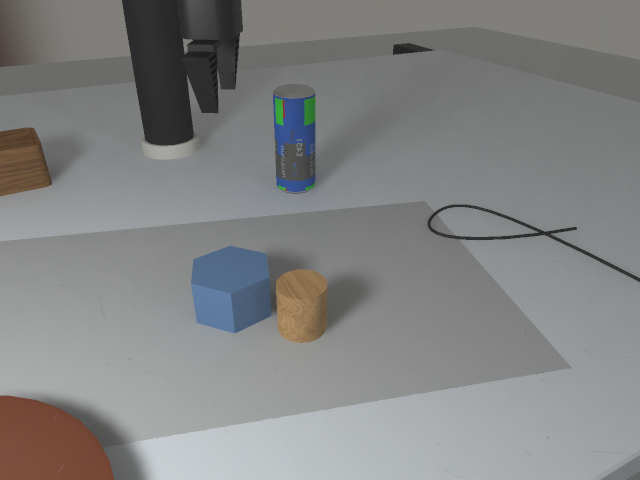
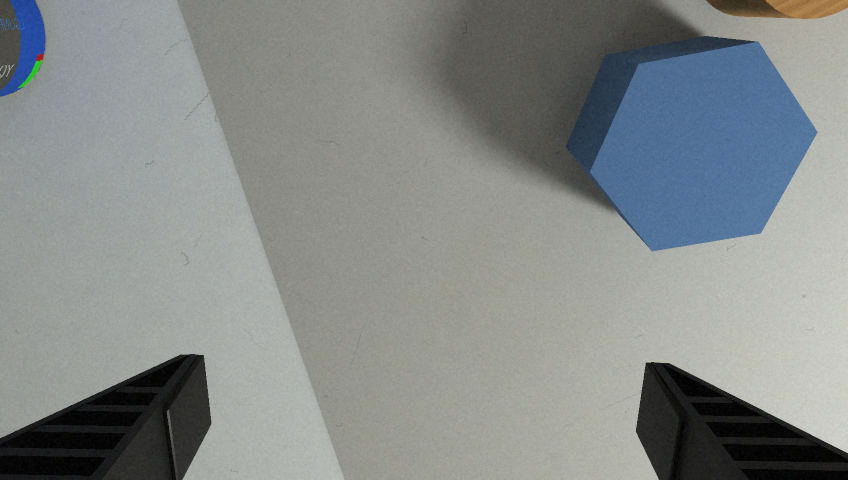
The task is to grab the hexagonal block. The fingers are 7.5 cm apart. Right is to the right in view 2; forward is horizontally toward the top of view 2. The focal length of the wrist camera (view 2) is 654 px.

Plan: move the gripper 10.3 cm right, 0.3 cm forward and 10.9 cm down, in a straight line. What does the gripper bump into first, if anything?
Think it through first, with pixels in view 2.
Path of the gripper's tip: (423, 393) to (741, 201)
Height above the table: 16.7 cm to 5.8 cm
Nothing is in the way.
Answer: Nothing
